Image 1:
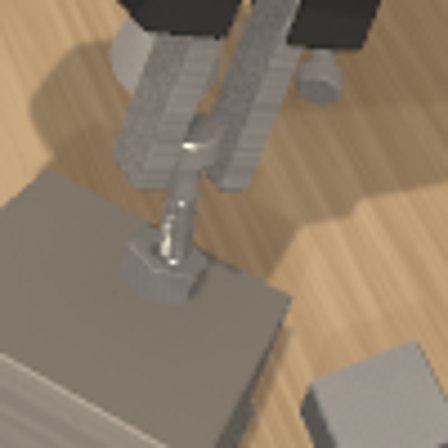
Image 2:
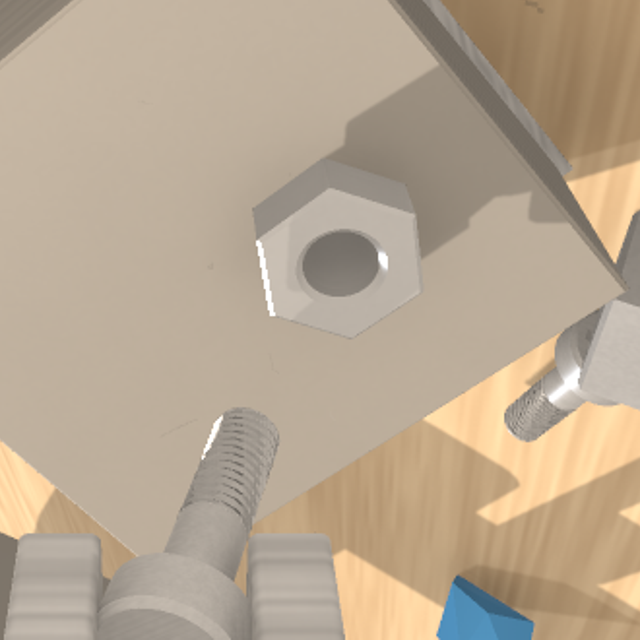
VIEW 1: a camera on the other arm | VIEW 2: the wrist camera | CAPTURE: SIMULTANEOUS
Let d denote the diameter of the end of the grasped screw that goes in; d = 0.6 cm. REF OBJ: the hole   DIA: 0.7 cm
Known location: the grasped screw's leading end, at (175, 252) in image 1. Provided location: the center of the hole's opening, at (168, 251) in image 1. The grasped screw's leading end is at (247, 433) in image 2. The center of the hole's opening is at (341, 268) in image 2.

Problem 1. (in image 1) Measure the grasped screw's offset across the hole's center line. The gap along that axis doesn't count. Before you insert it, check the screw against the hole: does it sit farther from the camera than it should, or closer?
Closer
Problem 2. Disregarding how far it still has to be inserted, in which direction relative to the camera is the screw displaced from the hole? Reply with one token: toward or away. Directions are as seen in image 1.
toward
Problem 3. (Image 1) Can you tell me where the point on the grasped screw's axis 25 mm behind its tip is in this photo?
(189, 130)
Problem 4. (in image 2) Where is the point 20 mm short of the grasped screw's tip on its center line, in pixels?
(185, 600)
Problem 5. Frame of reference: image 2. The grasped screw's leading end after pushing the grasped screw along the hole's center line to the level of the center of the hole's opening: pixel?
(242, 375)
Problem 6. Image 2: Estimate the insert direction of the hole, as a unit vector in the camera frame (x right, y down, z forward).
[0.00, -0.47, 0.88]
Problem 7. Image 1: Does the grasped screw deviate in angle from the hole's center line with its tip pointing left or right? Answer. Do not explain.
Right
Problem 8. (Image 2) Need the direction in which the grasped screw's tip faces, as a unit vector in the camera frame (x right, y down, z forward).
[0.28, -0.44, 0.85]
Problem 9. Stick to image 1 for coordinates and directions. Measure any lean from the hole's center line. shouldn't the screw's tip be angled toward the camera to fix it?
yes
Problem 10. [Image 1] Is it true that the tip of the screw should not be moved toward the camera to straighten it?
No
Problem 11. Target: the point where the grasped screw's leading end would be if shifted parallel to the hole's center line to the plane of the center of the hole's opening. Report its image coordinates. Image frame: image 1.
(159, 293)
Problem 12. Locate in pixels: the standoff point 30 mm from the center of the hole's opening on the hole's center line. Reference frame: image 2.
(395, 505)
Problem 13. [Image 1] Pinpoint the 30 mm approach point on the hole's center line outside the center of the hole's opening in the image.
(223, 110)
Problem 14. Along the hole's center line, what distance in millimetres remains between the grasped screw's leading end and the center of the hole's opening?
8.3 mm
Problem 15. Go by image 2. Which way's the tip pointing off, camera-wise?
Away from the camera.
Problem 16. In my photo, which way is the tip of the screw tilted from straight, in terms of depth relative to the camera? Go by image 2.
Away from the camera
